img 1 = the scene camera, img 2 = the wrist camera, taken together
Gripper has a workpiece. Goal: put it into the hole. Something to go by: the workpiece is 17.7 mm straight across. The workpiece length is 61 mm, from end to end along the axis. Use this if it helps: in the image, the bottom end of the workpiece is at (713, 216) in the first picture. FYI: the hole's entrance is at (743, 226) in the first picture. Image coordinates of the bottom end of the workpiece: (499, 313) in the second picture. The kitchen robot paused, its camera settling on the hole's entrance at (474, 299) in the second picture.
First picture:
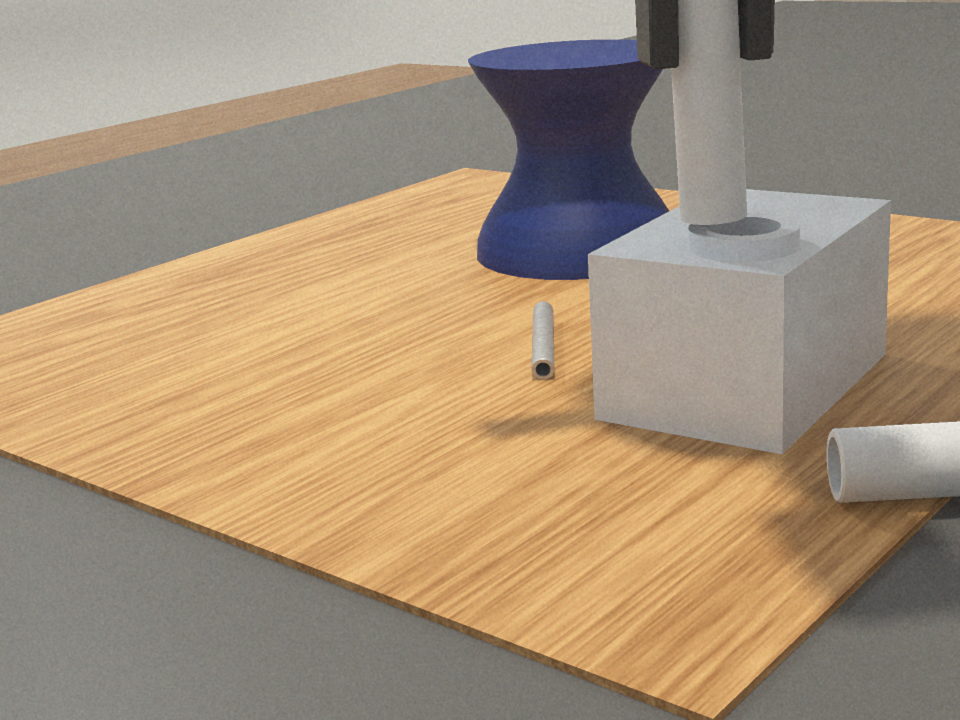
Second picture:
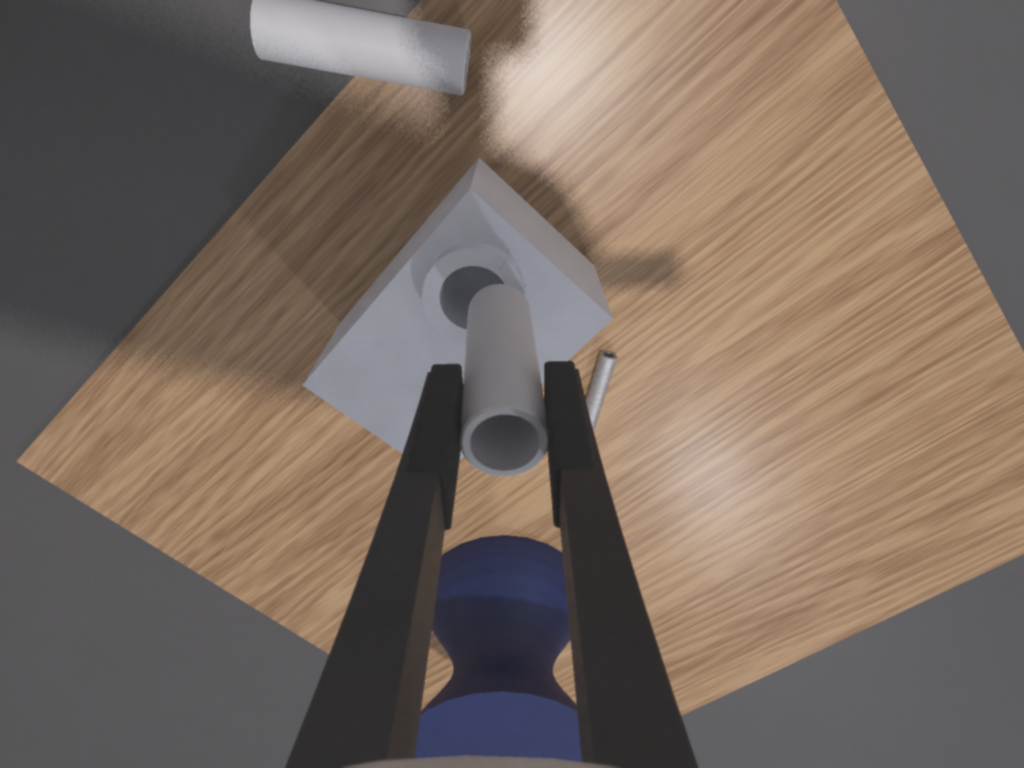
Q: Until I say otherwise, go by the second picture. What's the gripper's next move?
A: Tilt the workpiece's rear end 2° left, pivoting on its leading end. Shift the workpiece 7.5 mm left and 2.5 mm to the near side. Then slide it straight in.

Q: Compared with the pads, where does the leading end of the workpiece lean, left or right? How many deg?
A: 2° left
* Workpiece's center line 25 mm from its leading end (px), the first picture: (708, 123)
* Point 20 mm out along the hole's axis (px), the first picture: (743, 151)
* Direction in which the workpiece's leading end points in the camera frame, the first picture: [0.11, 0.94, 0.32]
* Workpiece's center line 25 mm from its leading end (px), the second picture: (501, 356)
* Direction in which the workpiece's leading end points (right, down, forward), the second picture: [-0.04, -0.52, 0.85]
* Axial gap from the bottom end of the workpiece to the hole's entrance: 2.6 mm
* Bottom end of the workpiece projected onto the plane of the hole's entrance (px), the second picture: (499, 310)
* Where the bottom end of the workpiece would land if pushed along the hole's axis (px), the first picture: (713, 225)

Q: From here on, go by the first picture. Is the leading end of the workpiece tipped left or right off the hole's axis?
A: Right

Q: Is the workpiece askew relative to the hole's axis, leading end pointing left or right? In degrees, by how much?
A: 3° right
